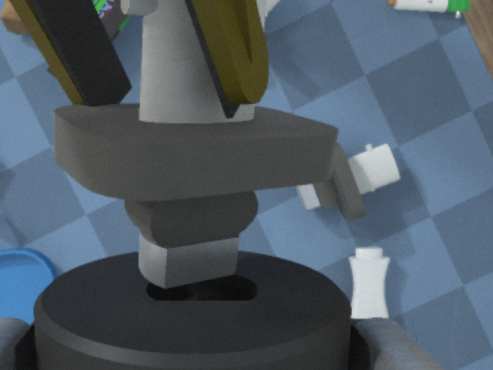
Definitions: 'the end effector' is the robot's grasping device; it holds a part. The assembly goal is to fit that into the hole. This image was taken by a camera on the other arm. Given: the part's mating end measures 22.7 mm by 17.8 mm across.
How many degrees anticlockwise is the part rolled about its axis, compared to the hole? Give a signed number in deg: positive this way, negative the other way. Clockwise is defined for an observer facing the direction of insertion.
31
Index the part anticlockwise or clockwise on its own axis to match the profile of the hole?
clockwise
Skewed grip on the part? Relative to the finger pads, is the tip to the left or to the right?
left
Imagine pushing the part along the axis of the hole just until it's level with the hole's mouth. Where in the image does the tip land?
(186, 284)
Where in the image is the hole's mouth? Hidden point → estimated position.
(202, 287)
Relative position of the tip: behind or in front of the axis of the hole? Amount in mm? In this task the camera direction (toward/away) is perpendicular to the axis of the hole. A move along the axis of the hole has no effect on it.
behind, 2.4 mm
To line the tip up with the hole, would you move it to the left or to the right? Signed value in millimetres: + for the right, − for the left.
3.6
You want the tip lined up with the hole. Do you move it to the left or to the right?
right
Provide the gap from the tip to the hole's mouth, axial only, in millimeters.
3.6 mm
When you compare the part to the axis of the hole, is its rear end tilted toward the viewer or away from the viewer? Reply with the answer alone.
toward
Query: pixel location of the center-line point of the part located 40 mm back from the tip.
(201, 96)
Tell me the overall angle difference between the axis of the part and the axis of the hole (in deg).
10°
